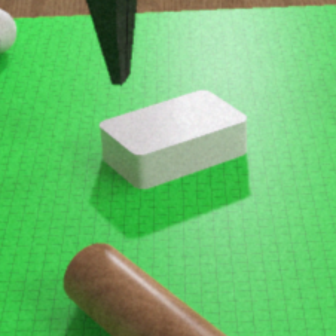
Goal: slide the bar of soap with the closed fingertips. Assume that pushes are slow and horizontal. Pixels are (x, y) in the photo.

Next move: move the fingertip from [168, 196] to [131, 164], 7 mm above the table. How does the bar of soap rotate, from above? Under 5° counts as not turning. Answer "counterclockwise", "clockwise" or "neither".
clockwise
